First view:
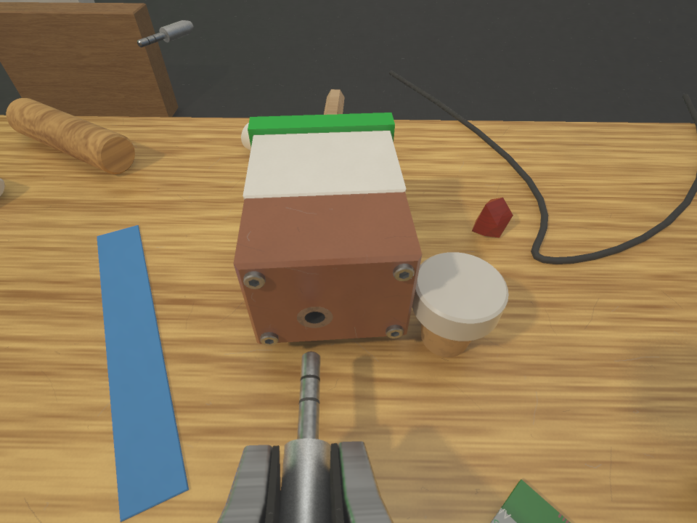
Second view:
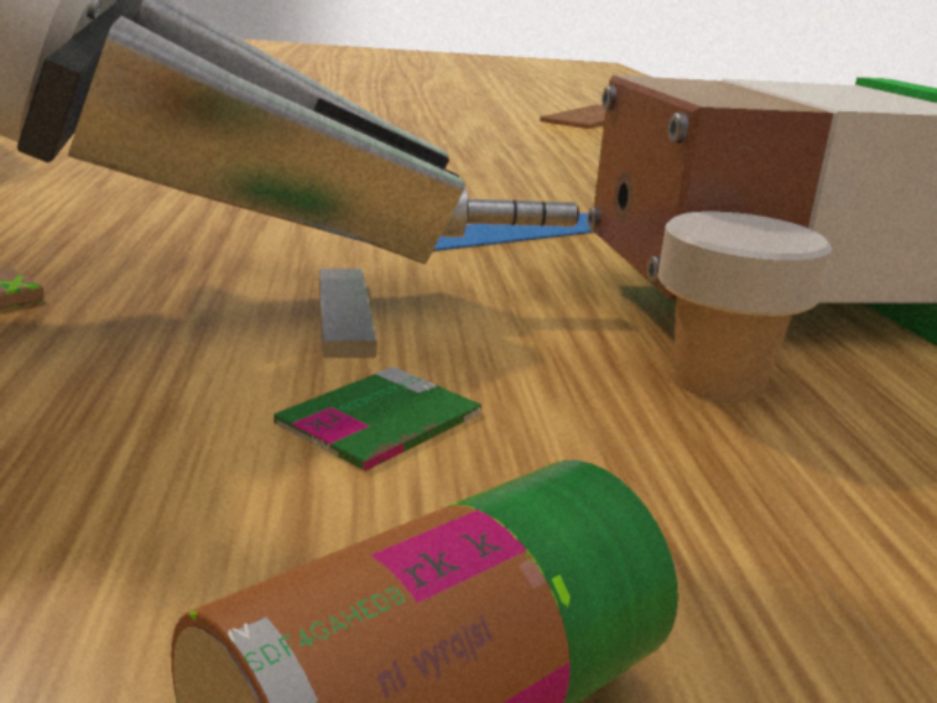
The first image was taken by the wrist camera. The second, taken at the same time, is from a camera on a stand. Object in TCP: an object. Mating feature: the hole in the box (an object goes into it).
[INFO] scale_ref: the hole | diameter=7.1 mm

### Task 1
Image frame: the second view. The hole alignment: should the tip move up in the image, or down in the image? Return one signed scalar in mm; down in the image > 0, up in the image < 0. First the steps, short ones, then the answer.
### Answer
Tip at (577, 214), hole at (623, 196)
Gap along the axis ≈ 11.3 mm
Pushed straight in, it lands at (618, 215)
Its miss has a component of 19.3 px down in the image
Scale that way ≈ 3.89 px/mm
Offset = 19.3 / 3.89 = 5.0 mm
Answer: -5.0
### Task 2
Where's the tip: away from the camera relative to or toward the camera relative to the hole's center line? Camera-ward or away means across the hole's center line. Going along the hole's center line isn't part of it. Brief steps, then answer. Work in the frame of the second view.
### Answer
The second view: tip at (577, 214), hole at (623, 196)
The first view: tip at (311, 354), hole at (314, 317)
Let g be the gap along the axis, d the offset away from the second view's camera, and s the offset downward in the second view
s ≈ 5.0 mm
In the second view it looks 11.6 mm out along the axis: 0.93 g + 0.36 d = 11.6
In the first view it looks -1.5 mm across the axis (right is positive): -0.96 d + 0.29 s = -1.5
Solving: g = 11.3 mm, d = 3.1 mm
Answer: Away
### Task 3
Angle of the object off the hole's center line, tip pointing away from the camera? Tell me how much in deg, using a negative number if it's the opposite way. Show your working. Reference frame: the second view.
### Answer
Tip at (577, 214)
30 mm back along its center line: (463, 211)
If it were straight, that would be at (463, 212)
The difference has a component of 0.9 px away from the camera
At about 0.77 px/mm, that's 0.9 / 0.77 = 1.2 mm
Its tail end leans asin(1.2 / 30) = 2° that way, so its tip points toward the camera
Answer: -2
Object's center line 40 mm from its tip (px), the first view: (306, 485)
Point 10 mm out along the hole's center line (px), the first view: (315, 342)
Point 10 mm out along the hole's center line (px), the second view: (586, 195)
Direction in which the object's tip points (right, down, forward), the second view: [0.99, 0.01, 0.16]
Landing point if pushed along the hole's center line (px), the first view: (310, 326)
